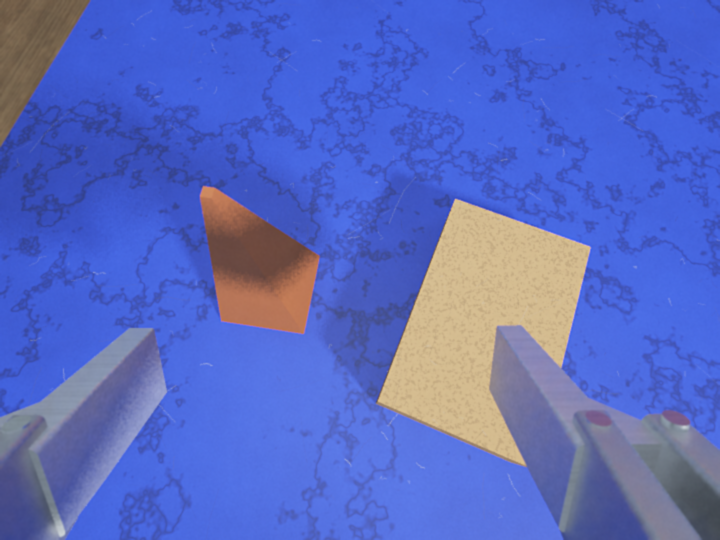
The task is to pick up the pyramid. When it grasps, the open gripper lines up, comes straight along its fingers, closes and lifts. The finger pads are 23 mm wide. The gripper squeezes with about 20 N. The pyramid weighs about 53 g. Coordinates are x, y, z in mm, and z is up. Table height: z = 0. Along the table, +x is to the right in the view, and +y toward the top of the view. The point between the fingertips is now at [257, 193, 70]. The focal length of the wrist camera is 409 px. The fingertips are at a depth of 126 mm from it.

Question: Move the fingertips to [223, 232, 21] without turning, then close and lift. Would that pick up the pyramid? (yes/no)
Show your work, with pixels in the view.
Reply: Open fingertips: [150, 288] and [375, 287]
Their height above the table: 21 mm
Way in: clear.
The fingers overlap it by 24 mm from their tips.
Width at the pads: 36 mm
Once gripped, the pads press on it about 15° from head-on.
Weight: about 53 g
Center of mass: [260, 270]
The pads can hold that.
Answer: yes

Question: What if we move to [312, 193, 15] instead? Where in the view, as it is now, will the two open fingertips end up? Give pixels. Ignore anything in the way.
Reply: [347, 377] and [581, 375]

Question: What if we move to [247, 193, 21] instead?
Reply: [191, 376] and [433, 374]

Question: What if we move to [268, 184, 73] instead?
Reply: [191, 392] and [538, 389]

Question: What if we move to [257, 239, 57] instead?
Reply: [197, 242] and [468, 240]

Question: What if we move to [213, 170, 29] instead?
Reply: [85, 437] and [352, 435]
